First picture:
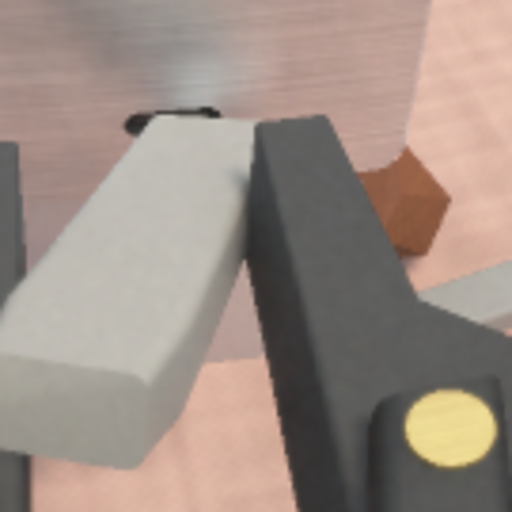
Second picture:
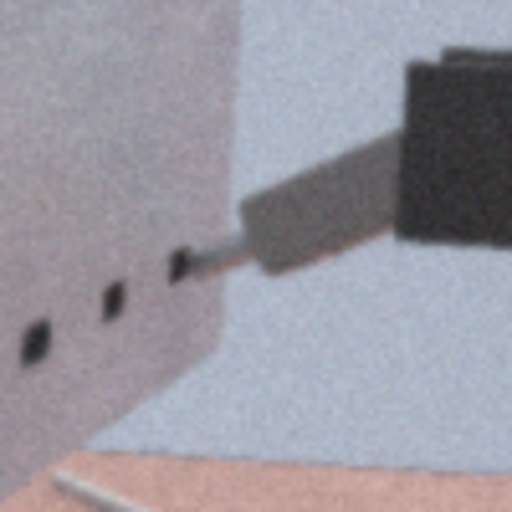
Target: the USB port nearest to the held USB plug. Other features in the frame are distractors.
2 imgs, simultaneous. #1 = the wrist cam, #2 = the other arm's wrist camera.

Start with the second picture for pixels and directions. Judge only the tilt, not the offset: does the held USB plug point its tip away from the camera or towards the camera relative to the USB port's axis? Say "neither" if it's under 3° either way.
Away
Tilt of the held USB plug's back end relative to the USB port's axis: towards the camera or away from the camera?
Towards
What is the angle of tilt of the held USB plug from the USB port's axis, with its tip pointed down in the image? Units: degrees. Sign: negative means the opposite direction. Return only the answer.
23
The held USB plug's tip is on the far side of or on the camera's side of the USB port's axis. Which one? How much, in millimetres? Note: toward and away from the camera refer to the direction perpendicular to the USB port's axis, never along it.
Far side, 4.4 mm
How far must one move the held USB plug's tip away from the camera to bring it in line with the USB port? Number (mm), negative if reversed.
-4.4
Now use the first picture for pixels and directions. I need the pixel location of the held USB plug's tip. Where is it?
(223, 131)
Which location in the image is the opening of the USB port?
(172, 122)
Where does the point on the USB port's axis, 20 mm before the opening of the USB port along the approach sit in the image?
(202, 296)
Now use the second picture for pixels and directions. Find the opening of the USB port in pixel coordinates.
(178, 265)
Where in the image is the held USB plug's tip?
(208, 262)
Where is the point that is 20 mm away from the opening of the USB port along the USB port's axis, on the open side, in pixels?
(428, 279)
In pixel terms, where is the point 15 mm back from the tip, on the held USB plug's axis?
(359, 196)
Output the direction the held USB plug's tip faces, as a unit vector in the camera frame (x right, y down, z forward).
[-0.69, 0.28, 0.67]
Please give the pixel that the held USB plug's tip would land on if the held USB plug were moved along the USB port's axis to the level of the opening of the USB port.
(189, 261)
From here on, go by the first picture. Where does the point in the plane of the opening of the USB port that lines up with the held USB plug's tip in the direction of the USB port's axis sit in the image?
(221, 118)
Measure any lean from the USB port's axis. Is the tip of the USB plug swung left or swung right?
It's swung right.
